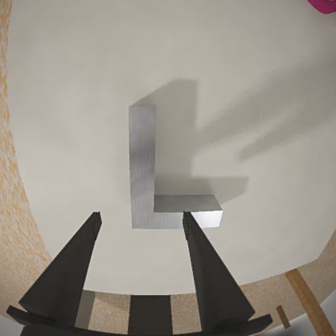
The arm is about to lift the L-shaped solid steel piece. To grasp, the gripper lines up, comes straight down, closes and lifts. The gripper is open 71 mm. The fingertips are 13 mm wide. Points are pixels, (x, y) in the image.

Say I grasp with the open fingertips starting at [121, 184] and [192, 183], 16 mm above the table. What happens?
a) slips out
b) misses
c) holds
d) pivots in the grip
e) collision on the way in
c
